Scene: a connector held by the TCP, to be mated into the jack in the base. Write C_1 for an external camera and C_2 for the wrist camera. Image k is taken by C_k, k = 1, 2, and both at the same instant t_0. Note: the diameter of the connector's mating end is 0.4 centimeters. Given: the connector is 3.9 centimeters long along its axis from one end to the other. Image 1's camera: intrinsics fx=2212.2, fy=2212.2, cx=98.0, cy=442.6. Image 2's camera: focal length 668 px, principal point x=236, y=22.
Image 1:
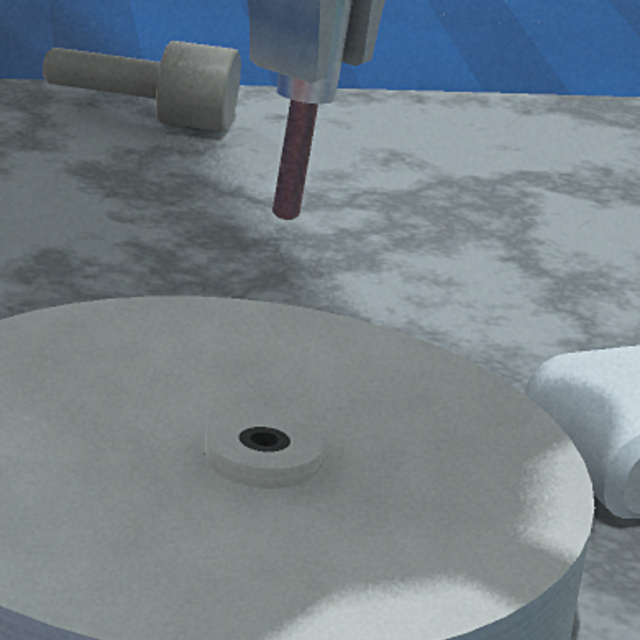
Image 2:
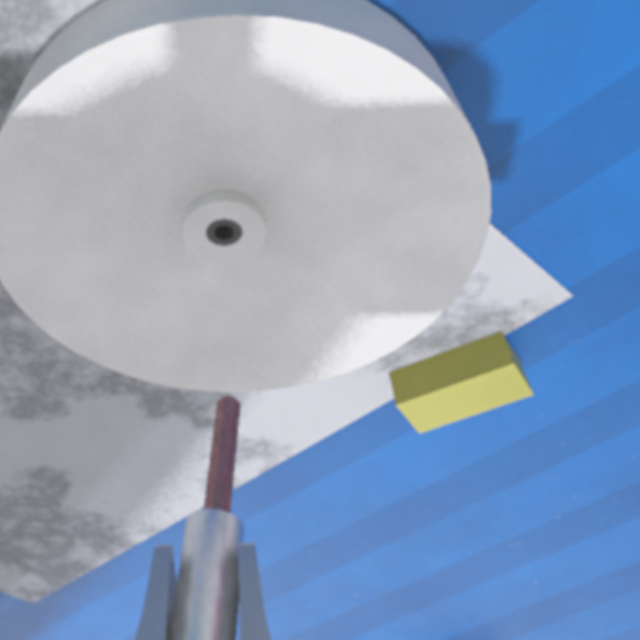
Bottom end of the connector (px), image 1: x=285, y=216
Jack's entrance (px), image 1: x=264, y=439
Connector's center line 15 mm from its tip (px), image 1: x=302, y=115
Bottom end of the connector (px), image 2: x=229, y=400
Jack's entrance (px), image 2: x=224, y=232
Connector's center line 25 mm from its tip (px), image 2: x=208, y=584
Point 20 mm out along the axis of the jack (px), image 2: x=223, y=313
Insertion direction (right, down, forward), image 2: [-0.01, -0.48, 0.88]
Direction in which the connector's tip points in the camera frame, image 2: [0.10, -0.48, 0.87]
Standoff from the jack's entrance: 37.1 mm
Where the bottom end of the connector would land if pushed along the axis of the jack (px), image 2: x=228, y=231
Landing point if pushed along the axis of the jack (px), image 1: x=262, y=442

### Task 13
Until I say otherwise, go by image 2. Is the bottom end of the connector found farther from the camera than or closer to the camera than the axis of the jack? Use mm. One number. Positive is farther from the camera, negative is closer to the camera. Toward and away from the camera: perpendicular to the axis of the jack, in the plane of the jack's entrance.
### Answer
-0.3
